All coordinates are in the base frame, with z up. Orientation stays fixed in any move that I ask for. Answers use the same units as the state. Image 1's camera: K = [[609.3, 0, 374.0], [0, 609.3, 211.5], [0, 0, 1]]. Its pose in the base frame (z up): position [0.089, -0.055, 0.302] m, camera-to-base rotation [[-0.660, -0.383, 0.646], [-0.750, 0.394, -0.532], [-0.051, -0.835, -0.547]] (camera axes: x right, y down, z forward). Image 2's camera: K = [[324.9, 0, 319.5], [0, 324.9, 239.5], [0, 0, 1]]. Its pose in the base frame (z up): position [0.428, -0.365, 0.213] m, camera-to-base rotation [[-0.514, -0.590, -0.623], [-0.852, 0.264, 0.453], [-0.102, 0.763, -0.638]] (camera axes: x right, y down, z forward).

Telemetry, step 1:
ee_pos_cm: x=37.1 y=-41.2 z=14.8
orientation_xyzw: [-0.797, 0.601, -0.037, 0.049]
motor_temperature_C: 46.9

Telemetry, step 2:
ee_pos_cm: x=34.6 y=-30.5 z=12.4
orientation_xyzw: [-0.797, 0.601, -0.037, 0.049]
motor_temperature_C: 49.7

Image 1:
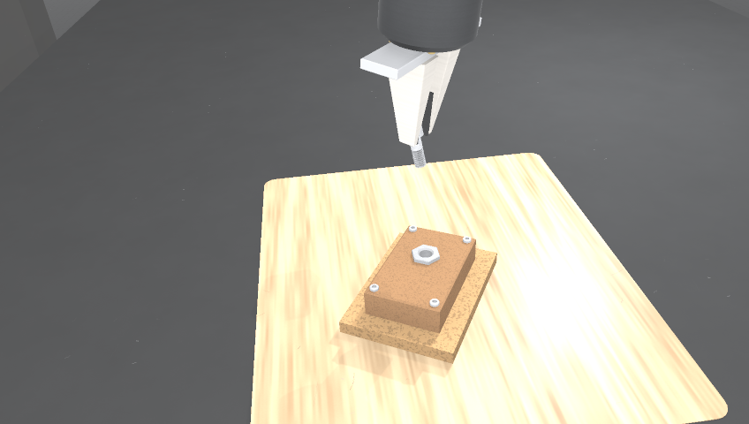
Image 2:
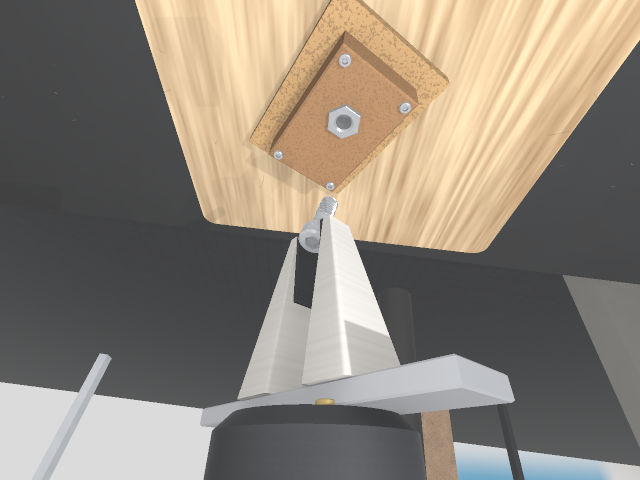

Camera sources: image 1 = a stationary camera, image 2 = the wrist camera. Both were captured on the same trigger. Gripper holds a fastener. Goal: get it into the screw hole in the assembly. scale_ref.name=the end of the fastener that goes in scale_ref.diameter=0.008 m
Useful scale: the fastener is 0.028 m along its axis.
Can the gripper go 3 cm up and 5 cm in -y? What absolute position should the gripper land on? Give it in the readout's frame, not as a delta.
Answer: x=34.6 y=-35.5 z=15.4
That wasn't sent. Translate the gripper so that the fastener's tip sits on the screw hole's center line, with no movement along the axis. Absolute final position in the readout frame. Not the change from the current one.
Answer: x=34.3 y=-30.6 z=12.4
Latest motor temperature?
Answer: 49.7 C
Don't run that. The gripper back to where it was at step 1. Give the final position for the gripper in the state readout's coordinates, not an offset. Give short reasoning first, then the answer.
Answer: Now at x=34.6 y=-30.5 z=12.4
Move by x=2.5 y=-10.7 z=2.4
x: 34.6 + 2.5 = 37.1
y: -30.5 - 10.7 = -41.2
z: 12.4 + 2.4 = 14.8
=> x=37.1 y=-41.2 z=14.8
